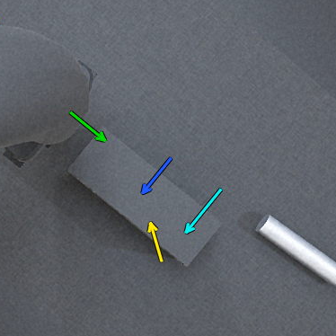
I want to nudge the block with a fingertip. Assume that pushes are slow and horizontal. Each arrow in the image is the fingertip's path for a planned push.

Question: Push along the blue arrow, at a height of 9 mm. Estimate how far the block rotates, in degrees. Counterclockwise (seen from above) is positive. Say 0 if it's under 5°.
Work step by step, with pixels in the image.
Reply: The push goes from (170, 158) to (142, 192).
In the image, it goes mostly down.
The center of mass is at (141, 196).
The push's line passes through the center of mass.
Pushing down, through the center of mass, slides it with almost no turn.
Answer: 0
